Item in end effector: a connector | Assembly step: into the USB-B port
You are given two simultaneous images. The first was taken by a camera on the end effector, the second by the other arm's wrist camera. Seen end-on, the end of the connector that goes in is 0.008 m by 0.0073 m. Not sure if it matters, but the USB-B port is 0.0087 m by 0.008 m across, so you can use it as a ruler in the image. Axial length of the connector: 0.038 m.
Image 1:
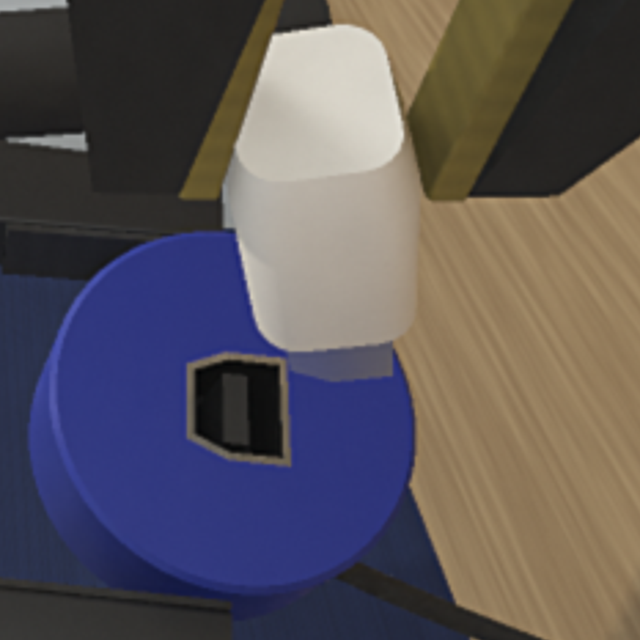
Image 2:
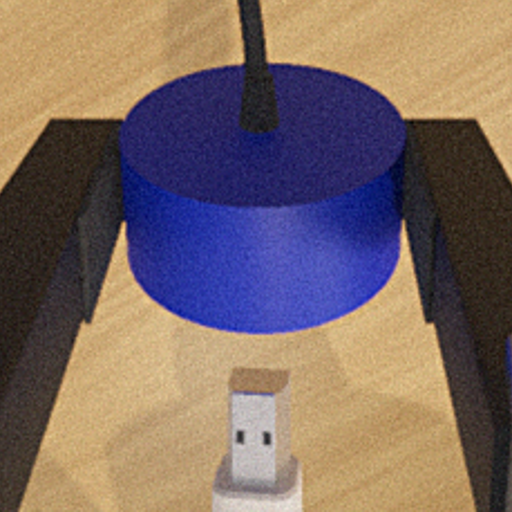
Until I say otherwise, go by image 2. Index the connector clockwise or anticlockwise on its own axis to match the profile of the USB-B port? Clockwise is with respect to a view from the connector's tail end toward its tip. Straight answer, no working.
clockwise
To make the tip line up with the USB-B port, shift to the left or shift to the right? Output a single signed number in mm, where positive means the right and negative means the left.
1
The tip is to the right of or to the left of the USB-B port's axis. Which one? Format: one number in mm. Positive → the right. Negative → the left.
-1
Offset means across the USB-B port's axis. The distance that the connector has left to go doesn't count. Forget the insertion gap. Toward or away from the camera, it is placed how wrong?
Too far away from the camera
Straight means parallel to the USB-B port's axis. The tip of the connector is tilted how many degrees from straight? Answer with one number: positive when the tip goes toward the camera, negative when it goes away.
-18°
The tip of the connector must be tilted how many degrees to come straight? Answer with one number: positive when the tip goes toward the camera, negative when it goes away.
+18°
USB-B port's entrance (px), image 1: [237, 406]
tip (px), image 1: [333, 331]
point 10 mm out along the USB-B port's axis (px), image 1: [265, 373]
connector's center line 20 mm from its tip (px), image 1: [323, 229]
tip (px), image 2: [258, 380]
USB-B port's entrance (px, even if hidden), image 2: [260, 238]
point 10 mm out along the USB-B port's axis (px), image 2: [261, 305]
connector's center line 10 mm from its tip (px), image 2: [257, 455]
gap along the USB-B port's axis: 23 mm
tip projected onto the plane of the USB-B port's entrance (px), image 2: [255, 229]
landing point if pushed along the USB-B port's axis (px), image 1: [257, 415]
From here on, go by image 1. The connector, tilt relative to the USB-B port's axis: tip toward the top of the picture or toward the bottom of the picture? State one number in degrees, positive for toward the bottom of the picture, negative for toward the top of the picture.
2
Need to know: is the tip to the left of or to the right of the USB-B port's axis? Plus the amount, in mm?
2 mm right
